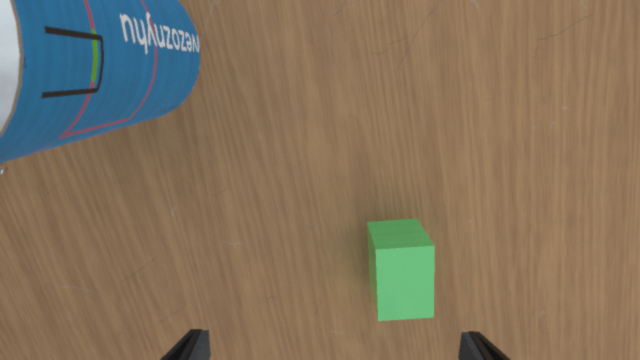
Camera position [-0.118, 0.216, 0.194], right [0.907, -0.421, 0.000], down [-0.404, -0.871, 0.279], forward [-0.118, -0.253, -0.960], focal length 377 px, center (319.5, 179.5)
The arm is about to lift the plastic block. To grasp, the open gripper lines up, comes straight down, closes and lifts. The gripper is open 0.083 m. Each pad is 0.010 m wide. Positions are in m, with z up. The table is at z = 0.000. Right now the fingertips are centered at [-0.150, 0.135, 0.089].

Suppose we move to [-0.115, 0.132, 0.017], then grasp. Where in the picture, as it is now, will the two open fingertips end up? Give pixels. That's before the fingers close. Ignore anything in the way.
[314, 223] and [477, 224]

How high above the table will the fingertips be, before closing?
0.017 m

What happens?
A finger catches its edge, and pushes it aside.

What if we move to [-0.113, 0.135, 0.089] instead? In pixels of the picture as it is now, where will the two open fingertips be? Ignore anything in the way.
[310, 301] and [568, 303]

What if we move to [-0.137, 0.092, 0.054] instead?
[306, 351] and [491, 353]
